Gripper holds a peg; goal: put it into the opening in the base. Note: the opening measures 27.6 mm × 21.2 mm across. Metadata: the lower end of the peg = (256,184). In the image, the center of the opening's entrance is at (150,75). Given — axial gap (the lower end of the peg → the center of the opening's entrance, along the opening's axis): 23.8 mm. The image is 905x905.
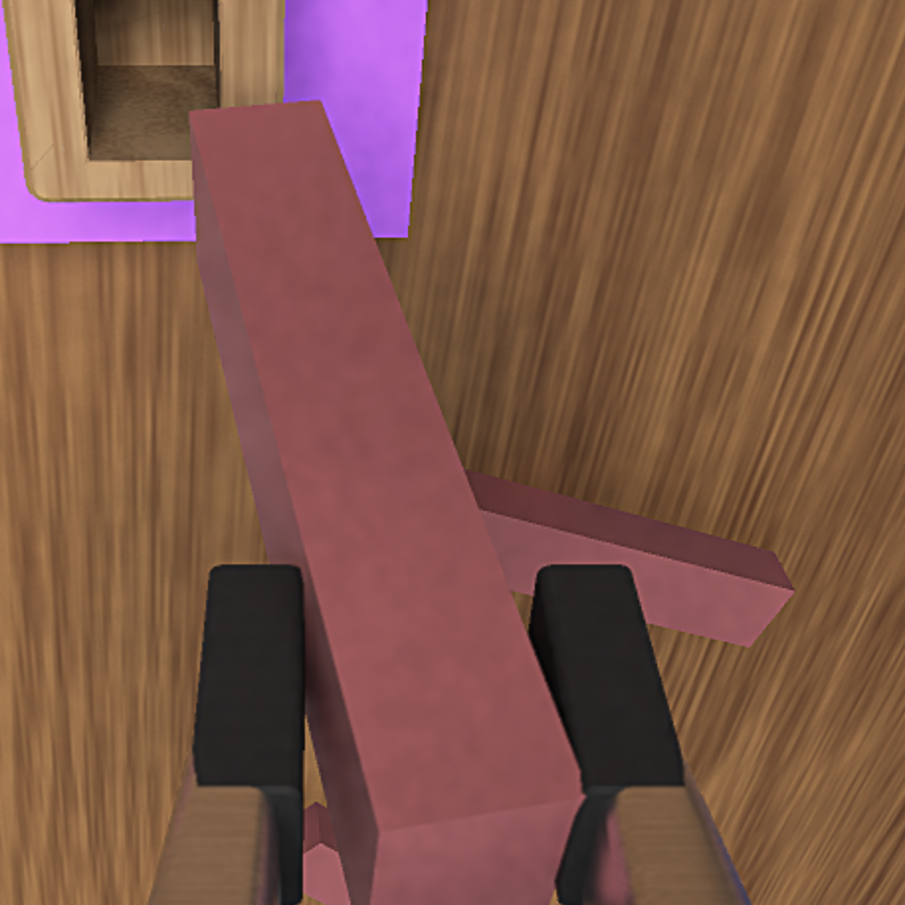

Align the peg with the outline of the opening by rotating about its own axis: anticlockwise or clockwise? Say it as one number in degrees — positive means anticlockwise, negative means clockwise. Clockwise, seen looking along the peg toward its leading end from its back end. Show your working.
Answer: Across its leading end, its midline runs from (193,190) to (318,178)
Matched to the opening, that would run from (193,188) to (318,179)
So it's rolled about 1° anticlockwise
Final answer: -1
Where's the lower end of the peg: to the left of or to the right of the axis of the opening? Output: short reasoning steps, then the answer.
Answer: Leading end at (256,184), opening at (150,75)
Gap along the axis ≈ 23.8 mm
Pushed straight in, it lands at (248,118)
Its miss has a component of 94.6 px to the right
Scale that way ≈ 6.46 px/mm
Offset = 94.6 / 6.46 = 14.6 mm
Final answer: right
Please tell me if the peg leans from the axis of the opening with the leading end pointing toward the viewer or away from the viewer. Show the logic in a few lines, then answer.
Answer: If it were straight, the peg would be seen about 25° from end-on
It's seen about 34° from end-on
Its back end leans 34 - 25 = 9° away from the viewer, so its leading end points toward the viewer
Final answer: toward
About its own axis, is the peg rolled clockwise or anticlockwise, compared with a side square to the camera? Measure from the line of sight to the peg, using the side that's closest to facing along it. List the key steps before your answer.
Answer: Across its leading end, its midline runs from (193,190) to (318,178)
Square to the camera, that would run from (195,203) to (316,164)
So it's rolled about 14° clockwise
Final answer: clockwise
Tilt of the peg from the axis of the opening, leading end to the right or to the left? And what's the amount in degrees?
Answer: 7° left
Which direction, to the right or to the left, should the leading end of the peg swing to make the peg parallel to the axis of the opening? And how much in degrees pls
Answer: 7° right
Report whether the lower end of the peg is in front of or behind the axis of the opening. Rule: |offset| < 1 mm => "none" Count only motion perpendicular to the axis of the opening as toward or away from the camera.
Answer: behind
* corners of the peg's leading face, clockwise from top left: (188,110), (320,99), (316,249), (197,261)
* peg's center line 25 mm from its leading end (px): (288,291)
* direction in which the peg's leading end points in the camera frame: [-0.20, -0.76, 0.61]
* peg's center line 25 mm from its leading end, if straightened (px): (266,268)
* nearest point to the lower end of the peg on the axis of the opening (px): (149,138)
